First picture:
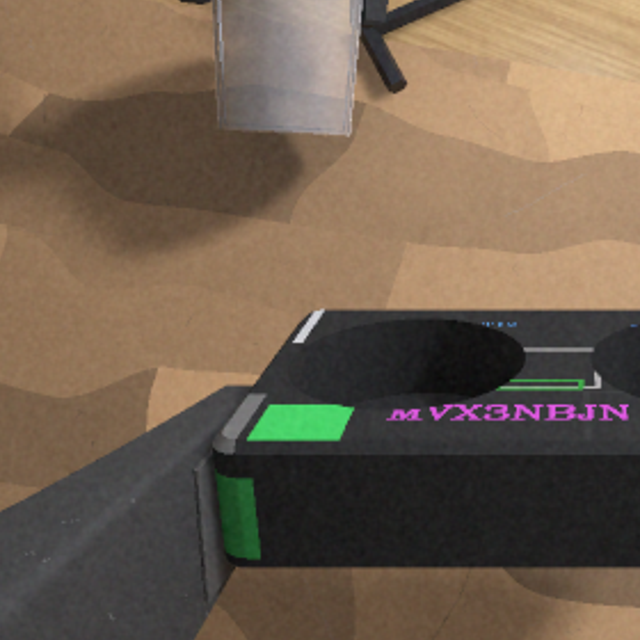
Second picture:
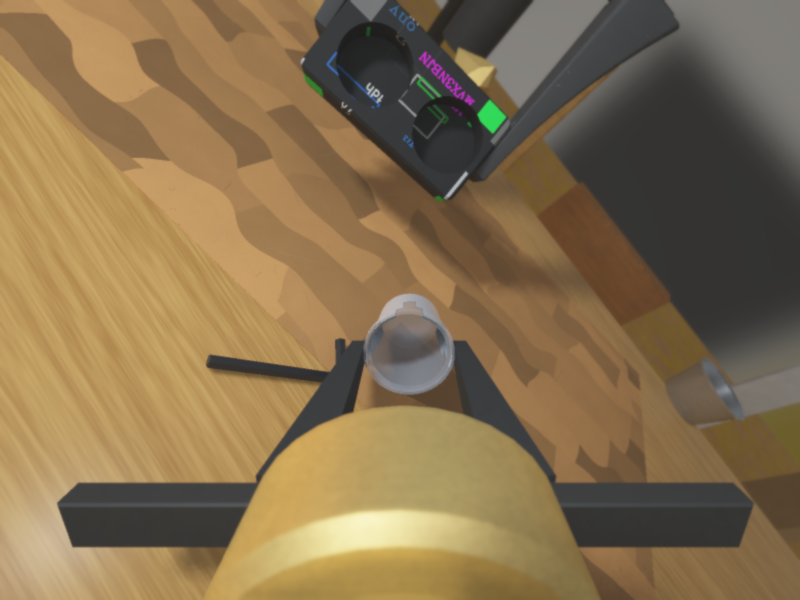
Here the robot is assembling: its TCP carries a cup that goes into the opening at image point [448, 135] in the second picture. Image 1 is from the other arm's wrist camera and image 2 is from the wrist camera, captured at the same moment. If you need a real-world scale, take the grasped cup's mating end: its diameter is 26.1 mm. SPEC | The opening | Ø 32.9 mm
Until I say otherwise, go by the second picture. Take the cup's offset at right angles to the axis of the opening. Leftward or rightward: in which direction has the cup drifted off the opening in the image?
Leftward
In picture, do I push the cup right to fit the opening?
Yes
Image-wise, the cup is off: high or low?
Low
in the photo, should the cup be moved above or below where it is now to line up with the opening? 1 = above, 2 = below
1
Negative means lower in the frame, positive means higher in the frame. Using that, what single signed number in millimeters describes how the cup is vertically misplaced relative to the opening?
-81.1 mm
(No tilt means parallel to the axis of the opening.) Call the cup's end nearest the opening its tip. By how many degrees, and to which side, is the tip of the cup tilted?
10° to the right
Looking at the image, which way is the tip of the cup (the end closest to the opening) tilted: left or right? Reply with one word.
right
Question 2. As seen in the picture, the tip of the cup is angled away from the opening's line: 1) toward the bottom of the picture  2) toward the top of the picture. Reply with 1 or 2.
2
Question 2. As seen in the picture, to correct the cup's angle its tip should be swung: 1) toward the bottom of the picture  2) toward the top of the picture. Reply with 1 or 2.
1
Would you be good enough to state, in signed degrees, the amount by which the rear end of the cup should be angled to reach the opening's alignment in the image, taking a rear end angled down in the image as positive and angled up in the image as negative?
-7°
